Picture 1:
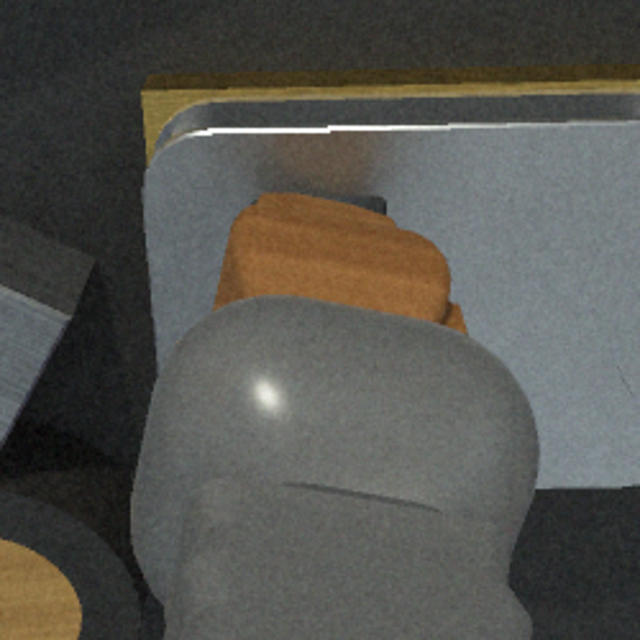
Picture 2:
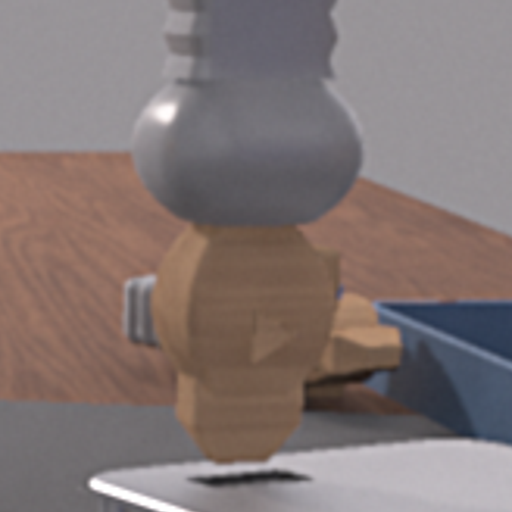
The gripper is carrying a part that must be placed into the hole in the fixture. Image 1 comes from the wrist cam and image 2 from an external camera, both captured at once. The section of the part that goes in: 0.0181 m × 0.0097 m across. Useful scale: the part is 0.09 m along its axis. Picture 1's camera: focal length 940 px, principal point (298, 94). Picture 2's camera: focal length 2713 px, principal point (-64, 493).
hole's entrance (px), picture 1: (319, 230)
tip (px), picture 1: (319, 213)
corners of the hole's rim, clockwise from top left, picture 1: (249, 198), (387, 195), (386, 261), (252, 264)
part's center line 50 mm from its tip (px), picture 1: (331, 483)
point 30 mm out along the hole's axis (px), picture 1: (324, 361)
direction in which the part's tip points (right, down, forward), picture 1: [0.00, -0.34, 0.94]
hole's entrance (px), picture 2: (250, 478)
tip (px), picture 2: (237, 461)
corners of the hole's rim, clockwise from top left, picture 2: (181, 478), (280, 468), (318, 479), (218, 489)
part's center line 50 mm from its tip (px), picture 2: (247, 144)
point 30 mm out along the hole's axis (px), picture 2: (256, 289)
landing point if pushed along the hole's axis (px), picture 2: (237, 474)
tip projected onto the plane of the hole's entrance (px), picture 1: (319, 206)
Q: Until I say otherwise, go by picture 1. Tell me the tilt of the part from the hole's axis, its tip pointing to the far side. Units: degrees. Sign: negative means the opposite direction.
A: 0
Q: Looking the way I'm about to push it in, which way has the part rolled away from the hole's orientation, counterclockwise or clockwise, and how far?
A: Clockwise, 14°.
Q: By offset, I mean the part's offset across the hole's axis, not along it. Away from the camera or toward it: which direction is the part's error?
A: Toward the camera.
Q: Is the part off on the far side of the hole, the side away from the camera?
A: No
